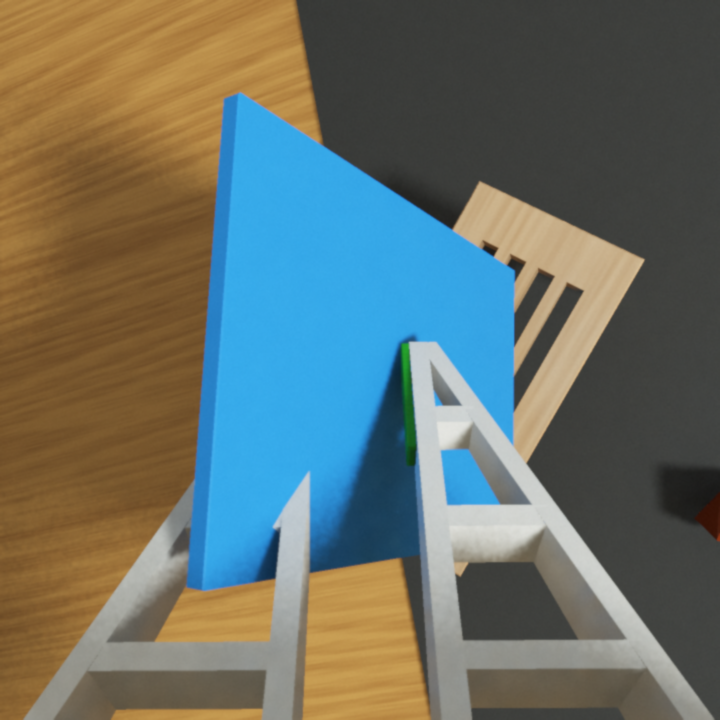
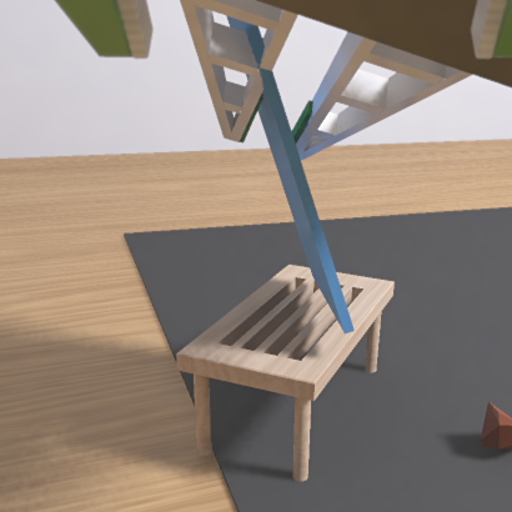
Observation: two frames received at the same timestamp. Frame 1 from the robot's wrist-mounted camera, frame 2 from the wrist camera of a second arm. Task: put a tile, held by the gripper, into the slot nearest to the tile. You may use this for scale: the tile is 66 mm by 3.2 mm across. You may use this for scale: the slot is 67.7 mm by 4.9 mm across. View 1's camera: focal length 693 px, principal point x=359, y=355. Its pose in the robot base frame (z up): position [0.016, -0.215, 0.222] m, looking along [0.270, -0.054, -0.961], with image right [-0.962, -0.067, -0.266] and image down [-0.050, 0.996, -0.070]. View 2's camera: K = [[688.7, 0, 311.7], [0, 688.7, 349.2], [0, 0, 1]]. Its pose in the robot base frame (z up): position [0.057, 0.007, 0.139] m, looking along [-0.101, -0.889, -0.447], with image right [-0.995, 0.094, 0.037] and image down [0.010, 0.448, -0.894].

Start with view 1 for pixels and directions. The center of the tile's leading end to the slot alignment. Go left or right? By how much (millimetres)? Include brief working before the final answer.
Leading end at x=507, y=401, slot at x=508, y=402
Gap along the axis ≈ 7.1 mm
Pushed straight in, it lands at x=509, y=401
Its miss has a component of 0.7 px right
Scale that way ≈ 3.97 px/mm
Offset = 0.7 / 3.97 = 0.2 mm
So: Left, 0.2 mm
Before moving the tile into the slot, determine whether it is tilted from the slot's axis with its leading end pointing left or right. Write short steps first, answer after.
Leading end at x=507, y=401
50 mm back along its center line: x=404, y=375
If it were straight, that would be at x=490, y=399
The difference has a component of 88.7 px left
At about 5.45 px/mm, that's 88.7 / 5.45 = 16.3 mm
Its tail end leans asin(16.3 / 50) = 19° that way, so its leading end points right
So: Right
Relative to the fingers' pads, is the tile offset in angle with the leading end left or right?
Right
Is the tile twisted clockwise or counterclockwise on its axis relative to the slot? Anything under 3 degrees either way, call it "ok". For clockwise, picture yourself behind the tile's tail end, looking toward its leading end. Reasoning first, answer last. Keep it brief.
Across its leading end, its midline runs from x=506, y=538 to x=508, y=271
Matched to the slot, that would run from x=445, y=514 to x=573, y=281
So it's rolled about 30° counterclockwise
So: Counterclockwise
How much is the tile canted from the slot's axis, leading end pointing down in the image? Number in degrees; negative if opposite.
5
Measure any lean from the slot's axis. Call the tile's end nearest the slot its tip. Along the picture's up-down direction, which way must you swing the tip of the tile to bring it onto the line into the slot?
Upward
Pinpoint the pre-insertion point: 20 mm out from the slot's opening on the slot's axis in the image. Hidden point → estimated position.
x=503, y=401
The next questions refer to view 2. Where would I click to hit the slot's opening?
x=329, y=319
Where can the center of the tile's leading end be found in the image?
x=331, y=300
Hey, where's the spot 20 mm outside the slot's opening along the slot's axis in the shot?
x=332, y=266
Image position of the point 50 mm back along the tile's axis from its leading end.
x=285, y=161
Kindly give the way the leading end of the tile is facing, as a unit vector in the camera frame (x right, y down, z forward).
[0.30, 0.87, 0.39]
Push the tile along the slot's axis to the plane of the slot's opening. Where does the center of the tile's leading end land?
x=330, y=319
